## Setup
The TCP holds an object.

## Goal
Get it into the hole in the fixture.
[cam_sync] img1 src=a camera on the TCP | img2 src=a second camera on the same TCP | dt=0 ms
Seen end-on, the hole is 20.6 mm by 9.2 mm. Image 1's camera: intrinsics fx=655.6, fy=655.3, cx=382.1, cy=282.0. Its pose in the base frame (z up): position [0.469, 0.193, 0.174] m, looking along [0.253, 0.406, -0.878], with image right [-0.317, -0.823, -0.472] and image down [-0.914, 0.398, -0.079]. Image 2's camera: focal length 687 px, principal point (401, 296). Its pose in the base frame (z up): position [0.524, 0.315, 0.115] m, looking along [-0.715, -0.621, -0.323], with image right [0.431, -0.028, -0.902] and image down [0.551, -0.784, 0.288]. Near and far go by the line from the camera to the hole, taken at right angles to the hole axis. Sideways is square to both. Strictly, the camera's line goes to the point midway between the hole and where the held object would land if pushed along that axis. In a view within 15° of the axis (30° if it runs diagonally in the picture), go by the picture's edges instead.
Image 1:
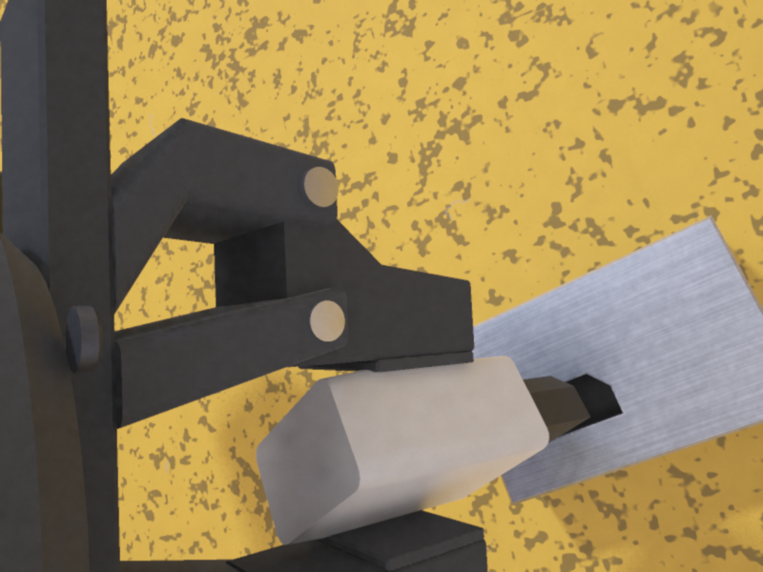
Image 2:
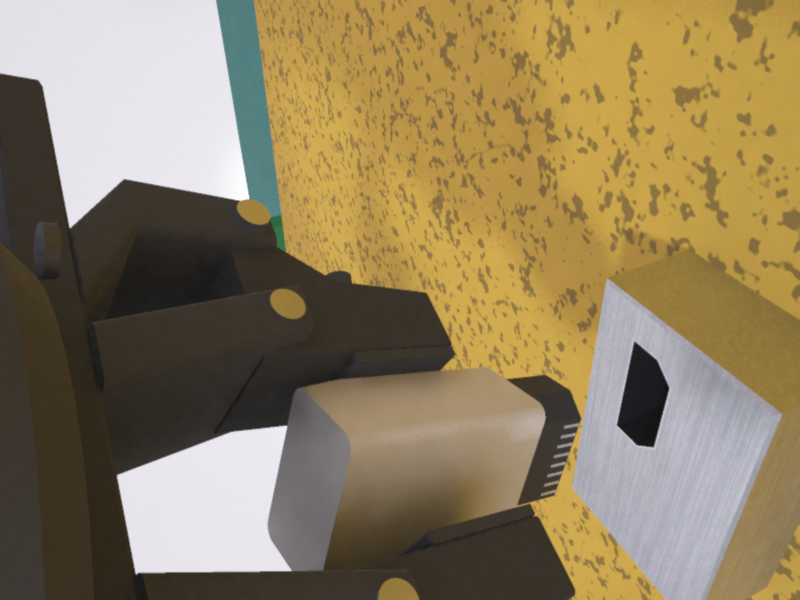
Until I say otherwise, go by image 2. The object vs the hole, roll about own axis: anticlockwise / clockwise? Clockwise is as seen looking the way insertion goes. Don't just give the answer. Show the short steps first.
Across its tip, its midline runs from (530, 495) to (567, 387)
Matched to the hole, that would run from (524, 489) to (574, 392)
So it's rolled about 9° anticlockwise
Final answer: Anticlockwise
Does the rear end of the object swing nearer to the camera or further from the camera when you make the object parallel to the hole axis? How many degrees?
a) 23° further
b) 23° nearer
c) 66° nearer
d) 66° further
a
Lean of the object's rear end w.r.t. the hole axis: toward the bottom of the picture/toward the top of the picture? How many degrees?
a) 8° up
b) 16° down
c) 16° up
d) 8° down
a
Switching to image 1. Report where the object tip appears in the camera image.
(535, 419)
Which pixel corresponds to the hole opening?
(562, 409)
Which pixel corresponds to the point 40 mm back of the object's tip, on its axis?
(336, 458)
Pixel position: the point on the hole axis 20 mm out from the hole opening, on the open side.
(534, 420)
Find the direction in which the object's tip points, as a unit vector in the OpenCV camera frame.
[0.79, 0.00, 0.61]
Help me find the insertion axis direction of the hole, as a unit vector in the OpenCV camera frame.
[0.47, 0.08, 0.88]
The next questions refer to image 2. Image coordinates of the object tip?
(548, 442)
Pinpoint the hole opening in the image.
(642, 401)
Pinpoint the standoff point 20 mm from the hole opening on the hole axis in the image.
(545, 442)
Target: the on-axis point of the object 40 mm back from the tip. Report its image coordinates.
(340, 483)
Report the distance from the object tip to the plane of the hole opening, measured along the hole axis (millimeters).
19.6 mm
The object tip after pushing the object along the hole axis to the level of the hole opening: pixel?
(643, 402)
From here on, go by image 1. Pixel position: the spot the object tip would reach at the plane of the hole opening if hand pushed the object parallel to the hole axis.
(562, 408)
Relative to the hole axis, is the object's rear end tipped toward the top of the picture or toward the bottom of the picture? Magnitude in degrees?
Down, 3°
